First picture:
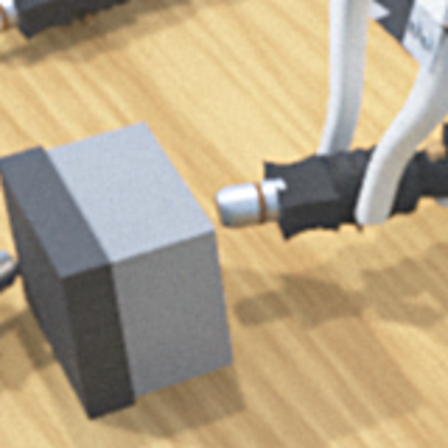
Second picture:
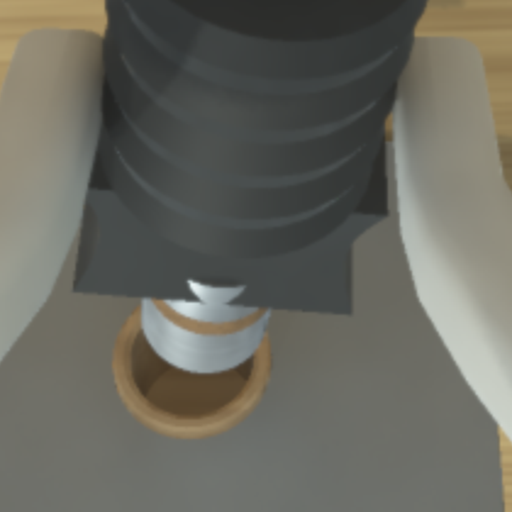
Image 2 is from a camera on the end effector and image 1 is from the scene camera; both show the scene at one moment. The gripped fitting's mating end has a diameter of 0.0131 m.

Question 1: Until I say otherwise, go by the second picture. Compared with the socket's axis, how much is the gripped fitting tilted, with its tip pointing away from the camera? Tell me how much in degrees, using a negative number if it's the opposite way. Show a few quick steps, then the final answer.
Tip at (201, 330)
50 mm back along its center line: (260, 16)
If it were straight, that would be at (169, 42)
The difference has a component of 19.6 px away from the camera
At about 10.34 px/mm, that's 19.6 / 10.34 = 1.9 mm
Its back end leans asin(1.9 / 50) = 2° that way, so its tip points toward the camera
=> -2
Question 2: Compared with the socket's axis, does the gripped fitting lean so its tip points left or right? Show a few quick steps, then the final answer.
Tip at (201, 330)
50 mm back along its center line: (260, 16)
If it were straight, that would be at (169, 42)
The difference has a component of 94.1 px right
At about 13.13 px/mm, that's 94.1 / 13.13 = 7.2 mm
Its back end leans asin(7.2 / 50) = 8° that way, so its tip points left
=> left
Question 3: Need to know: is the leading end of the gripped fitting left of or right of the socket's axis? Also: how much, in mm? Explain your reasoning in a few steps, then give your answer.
Tip at (201, 330), socket at (191, 354)
Gap along the axis ≈ 8.5 mm
Pushed straight in, it lands at (205, 363)
Its miss has a component of 12.3 px right
Scale that way ≈ 9.05 px/mm
Offset = 12.3 / 9.05 = 1.4 mm
=> right, 1.4 mm
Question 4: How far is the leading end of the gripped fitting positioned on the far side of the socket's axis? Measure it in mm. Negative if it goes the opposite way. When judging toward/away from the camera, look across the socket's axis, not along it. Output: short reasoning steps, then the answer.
The second picture: tip at (201, 330), socket at (191, 354)
The first picture: tip at (218, 210), socket at (190, 219)
Let g be the gap along the axis, d the offset away from the second picture's camera, and s the offset to the right in the second picture
s ≈ 1.4 mm
In the second picture it looks 2.3 mm out along the axis: 0.41 g + 0.91 d - 0.01 s = 2.3
In the first picture it looks 8.7 mm out along the axis: 0.98 g - 0.16 d + 0.14 s = 8.7
Solving: g = 8.5 mm, d = -1.3 mm
=> -1.3
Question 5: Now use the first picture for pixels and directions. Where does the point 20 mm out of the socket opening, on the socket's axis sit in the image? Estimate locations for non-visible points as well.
(252, 199)
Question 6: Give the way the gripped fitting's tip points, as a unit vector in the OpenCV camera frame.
[-0.93, 0.17, -0.33]
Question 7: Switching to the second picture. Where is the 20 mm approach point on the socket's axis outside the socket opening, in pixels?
(181, 269)
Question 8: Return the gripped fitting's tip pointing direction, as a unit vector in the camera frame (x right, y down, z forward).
[-0.16, 0.63, 0.76]
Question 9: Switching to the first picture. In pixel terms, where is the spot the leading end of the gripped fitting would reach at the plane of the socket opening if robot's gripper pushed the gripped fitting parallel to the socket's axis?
(191, 219)
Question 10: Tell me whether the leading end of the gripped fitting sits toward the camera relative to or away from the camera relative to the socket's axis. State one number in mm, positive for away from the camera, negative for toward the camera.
-1.9
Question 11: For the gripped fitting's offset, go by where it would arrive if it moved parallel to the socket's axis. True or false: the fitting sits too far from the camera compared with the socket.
False
